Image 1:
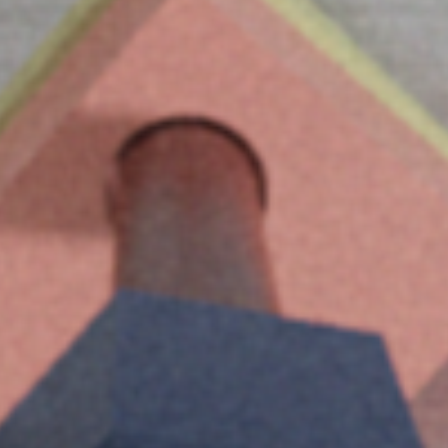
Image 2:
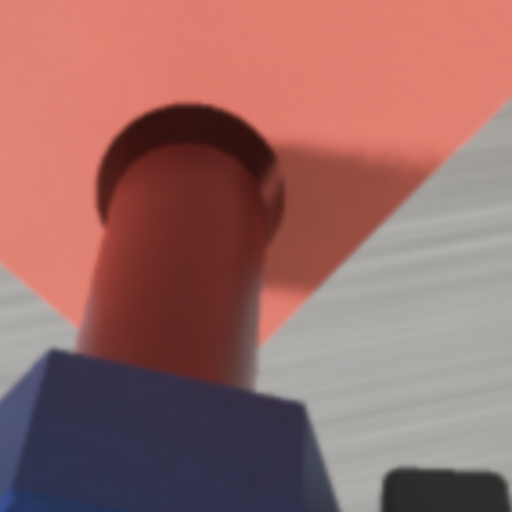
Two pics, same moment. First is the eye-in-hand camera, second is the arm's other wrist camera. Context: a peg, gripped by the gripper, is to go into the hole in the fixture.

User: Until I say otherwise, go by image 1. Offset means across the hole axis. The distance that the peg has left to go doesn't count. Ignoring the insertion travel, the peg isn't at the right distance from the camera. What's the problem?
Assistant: It's too close to the camera.
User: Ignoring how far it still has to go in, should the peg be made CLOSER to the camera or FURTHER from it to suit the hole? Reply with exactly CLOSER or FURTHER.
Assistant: FURTHER
